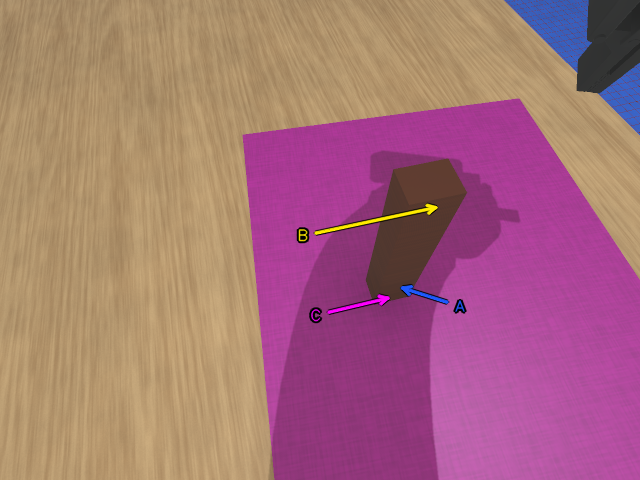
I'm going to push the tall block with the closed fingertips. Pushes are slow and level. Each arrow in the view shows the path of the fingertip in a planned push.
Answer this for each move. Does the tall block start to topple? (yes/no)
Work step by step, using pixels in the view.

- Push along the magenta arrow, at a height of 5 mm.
Center of mass: (402, 248)
Path: (329, 312) to (387, 298)
The push is 5 mm up, and the edge of the base is 15 mm past the center of mass.
Tipping takes table friction over about 3.0, and most tables have less.
Answer: no
